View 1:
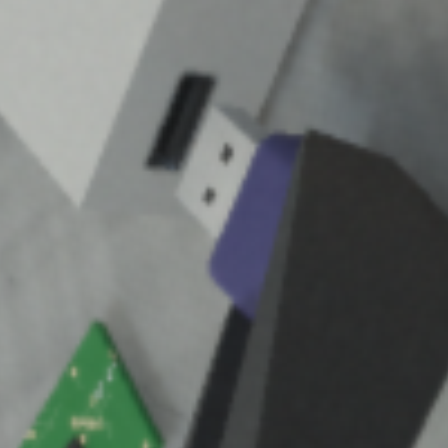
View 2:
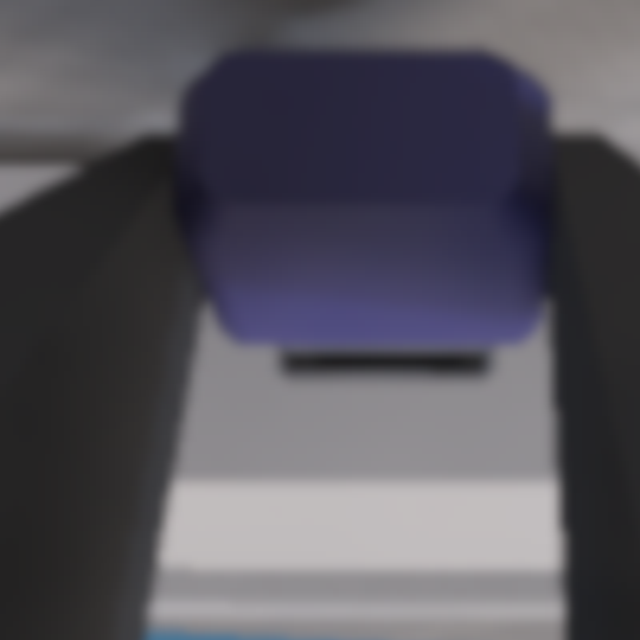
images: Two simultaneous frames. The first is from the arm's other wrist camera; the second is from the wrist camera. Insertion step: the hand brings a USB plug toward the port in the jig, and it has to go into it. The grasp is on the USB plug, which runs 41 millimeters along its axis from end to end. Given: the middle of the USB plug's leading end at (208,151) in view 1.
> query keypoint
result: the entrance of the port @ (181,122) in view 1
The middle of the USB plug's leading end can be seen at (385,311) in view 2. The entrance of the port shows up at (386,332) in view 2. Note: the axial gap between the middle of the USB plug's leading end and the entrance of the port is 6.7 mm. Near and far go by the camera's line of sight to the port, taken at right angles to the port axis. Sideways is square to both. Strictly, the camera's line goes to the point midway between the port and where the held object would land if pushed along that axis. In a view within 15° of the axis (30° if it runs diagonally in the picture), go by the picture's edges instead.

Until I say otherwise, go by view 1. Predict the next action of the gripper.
It's lined up and straight, so guide it straight in.

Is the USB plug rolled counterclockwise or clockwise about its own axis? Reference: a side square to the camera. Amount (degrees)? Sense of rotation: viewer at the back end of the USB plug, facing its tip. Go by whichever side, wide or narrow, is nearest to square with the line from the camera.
counterclockwise, 29 deg
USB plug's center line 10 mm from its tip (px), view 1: (254,196)
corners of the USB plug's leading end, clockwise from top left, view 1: (212,102), (243,107), (205,198), (173,195)
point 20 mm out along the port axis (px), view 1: (270,212)
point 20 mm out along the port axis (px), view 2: (376,260)
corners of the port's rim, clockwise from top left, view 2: (286,293), (487,293), (487,373), (284,372)
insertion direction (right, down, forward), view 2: [0.01, 0.35, 0.94]
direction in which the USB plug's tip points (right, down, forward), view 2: [0.01, 0.35, 0.94]
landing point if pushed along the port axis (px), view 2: (388,334)
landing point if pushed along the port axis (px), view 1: (180,122)
